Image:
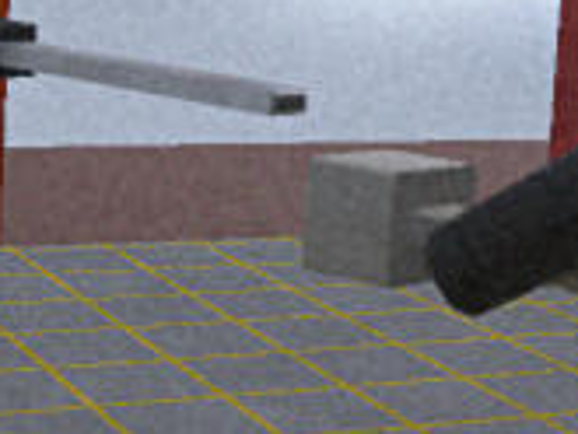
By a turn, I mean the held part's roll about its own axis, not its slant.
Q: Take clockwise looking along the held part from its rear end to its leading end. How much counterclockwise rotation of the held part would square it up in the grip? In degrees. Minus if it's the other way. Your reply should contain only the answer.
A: 11
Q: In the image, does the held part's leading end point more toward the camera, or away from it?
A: away
